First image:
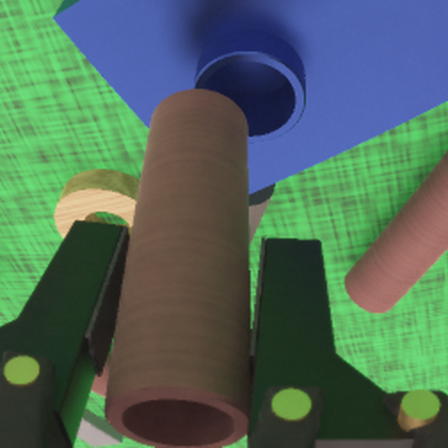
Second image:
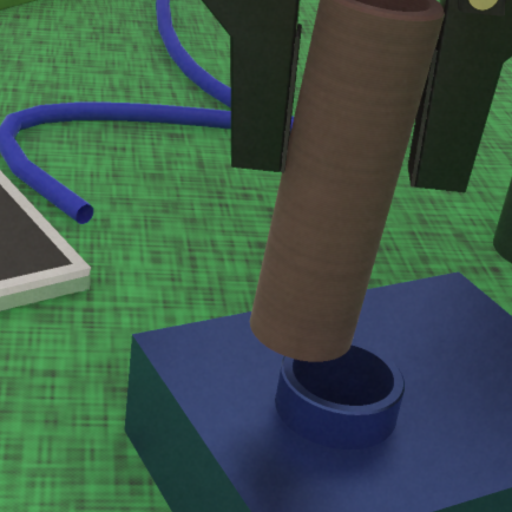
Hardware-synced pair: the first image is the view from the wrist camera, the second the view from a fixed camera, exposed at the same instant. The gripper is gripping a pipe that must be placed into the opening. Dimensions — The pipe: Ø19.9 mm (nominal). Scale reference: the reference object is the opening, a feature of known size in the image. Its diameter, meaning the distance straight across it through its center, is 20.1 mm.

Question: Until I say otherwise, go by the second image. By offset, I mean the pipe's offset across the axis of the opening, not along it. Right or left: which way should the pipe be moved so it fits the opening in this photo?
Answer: right
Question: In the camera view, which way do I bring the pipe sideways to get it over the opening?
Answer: To the right
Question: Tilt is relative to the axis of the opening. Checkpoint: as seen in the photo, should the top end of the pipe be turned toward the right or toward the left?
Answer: left
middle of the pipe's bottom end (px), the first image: (199, 128)
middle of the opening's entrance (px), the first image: (248, 100)
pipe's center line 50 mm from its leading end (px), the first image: (183, 334)
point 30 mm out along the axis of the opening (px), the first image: (241, 200)
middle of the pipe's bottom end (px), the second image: (300, 329)
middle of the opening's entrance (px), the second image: (343, 372)
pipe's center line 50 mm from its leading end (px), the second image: (361, 85)
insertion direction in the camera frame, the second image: [-0.10, 0.85, 0.51]
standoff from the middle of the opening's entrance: 9.0 mm
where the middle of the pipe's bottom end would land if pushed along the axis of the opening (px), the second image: (293, 367)
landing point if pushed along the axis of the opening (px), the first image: (203, 102)
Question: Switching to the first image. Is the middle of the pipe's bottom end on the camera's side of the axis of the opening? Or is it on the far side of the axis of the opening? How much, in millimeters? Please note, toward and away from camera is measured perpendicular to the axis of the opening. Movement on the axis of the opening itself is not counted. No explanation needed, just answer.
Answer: far side, 2.1 mm
